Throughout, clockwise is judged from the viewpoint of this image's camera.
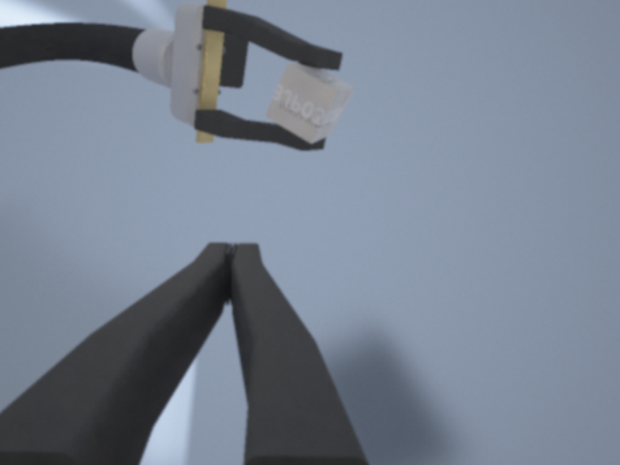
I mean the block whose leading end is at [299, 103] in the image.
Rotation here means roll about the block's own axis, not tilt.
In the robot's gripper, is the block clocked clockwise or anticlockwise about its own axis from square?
Clockwise

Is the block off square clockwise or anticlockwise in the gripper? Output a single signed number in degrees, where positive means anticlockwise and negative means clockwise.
-16
